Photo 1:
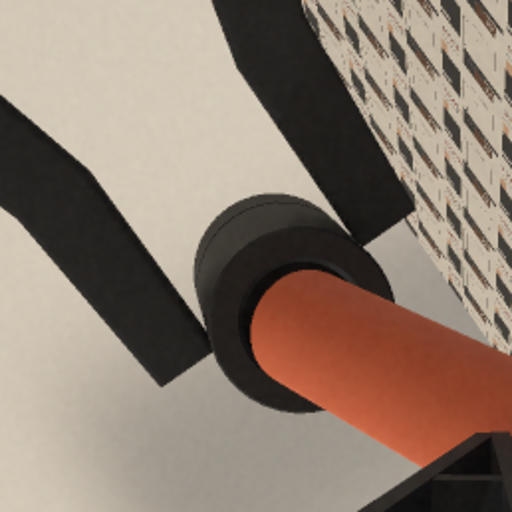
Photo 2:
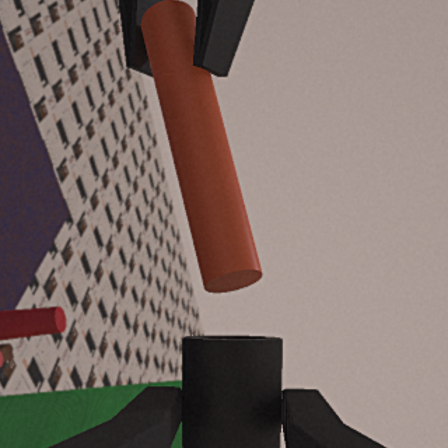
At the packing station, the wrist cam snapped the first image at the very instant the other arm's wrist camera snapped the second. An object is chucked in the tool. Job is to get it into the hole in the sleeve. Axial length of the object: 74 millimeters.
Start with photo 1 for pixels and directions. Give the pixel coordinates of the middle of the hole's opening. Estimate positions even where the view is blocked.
(303,322)
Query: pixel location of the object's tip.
(304,328)
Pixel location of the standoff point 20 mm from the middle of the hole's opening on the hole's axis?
(322,352)
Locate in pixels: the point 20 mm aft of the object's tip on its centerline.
(384,370)
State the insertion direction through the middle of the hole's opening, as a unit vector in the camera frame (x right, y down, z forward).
[-0.20, -0.28, 0.94]
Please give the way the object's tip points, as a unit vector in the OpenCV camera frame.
[-0.53, -0.32, 0.79]
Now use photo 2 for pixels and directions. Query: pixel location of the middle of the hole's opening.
(232,337)
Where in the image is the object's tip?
(233,281)
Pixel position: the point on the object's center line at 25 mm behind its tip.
(210,189)
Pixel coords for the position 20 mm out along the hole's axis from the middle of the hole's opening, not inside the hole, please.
(233,257)
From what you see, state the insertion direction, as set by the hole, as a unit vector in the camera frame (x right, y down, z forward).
[-0.01, 0.99, 0.11]
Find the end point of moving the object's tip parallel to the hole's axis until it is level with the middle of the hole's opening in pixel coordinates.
(232,337)
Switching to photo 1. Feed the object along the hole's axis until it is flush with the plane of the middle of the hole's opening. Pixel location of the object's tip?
(292,308)
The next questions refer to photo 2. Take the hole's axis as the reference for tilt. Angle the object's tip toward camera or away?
away
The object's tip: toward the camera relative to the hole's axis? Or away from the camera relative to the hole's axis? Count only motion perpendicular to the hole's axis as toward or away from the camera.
Toward
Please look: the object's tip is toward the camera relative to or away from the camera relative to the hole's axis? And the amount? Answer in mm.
Toward, 2.3 mm
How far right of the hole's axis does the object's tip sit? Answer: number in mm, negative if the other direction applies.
0.1
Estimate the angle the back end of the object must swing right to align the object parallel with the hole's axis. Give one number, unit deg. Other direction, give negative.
14
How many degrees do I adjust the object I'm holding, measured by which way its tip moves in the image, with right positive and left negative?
-14°
